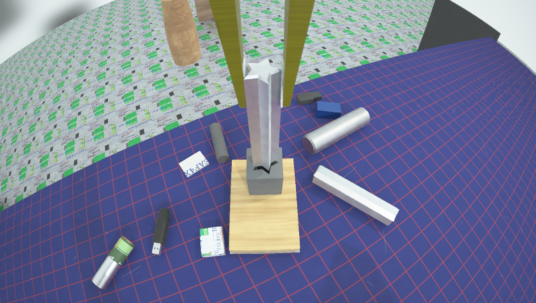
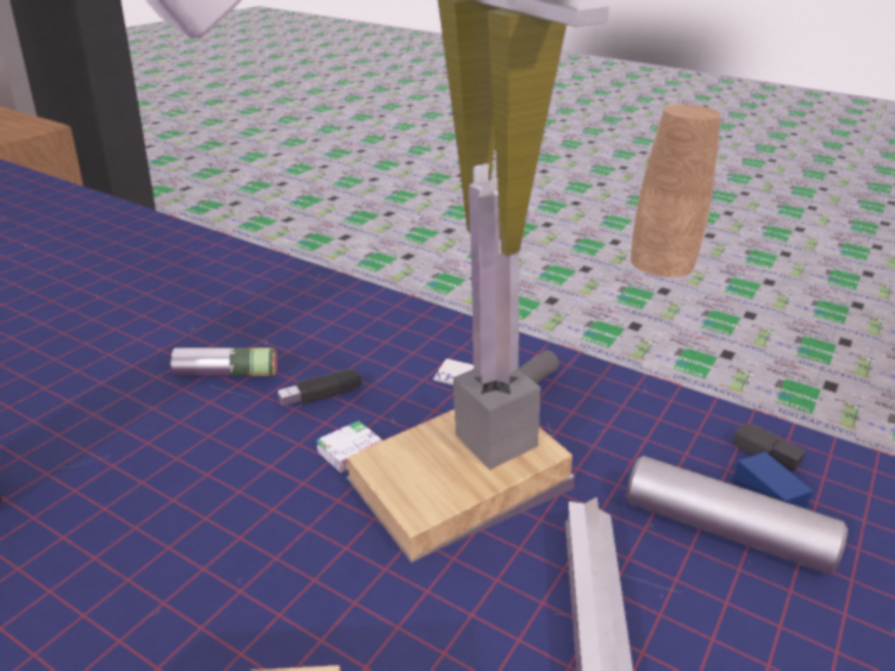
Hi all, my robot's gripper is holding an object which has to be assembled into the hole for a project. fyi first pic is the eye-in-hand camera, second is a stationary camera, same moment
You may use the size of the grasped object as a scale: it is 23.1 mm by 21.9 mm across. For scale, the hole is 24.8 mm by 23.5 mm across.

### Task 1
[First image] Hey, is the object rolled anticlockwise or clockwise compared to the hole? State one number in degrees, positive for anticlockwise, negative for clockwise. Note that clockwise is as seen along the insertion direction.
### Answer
0
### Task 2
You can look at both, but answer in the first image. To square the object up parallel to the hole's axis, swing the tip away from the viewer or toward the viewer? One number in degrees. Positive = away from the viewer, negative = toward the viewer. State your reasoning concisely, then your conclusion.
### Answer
Tip at (264, 160)
50 mm back along its center line: (263, 126)
If it were straight, that would be at (263, 126)
The difference has a component of 0.0 px away from the viewer
At about 1.1 px/mm, that's 0.0 / 1.1 = 0.0 mm
Its rear end leans asin(0.0 / 50) = 0° that way
So: 0
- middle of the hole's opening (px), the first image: (264, 162)
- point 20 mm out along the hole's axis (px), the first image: (264, 151)
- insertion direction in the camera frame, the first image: [0.00, 0.51, 0.86]
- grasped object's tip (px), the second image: (495, 374)
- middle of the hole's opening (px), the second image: (496, 382)
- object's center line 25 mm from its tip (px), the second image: (495, 334)
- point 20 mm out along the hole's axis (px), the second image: (495, 350)
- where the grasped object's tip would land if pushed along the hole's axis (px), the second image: (495, 382)
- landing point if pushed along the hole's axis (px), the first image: (264, 162)
